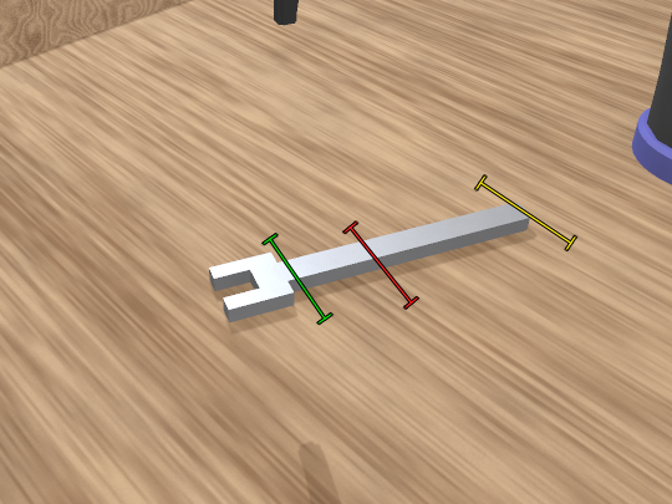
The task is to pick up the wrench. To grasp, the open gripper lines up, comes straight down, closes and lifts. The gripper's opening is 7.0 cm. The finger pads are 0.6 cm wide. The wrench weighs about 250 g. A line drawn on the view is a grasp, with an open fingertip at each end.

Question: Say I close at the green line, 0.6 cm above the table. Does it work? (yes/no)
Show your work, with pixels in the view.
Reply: Open fingertips: (269, 239) and (324, 318)
Way in: clear.
The fingers overlap it by 0.4 cm from their tips.
Width at the pads: 1.5 cm
Once gripped, the pads press on it head-on.
Weight: about 250 g
Center of mass: (364, 256), 4.3 cm horizontally from the middle of where it's gripped
The pads can hold that.
Answer: yes
